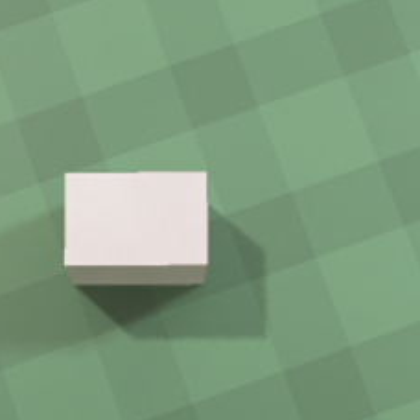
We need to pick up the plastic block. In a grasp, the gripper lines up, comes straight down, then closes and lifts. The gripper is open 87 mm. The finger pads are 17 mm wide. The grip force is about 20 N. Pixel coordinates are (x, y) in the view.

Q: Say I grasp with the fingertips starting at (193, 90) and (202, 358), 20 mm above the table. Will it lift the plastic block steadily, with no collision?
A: Yes.
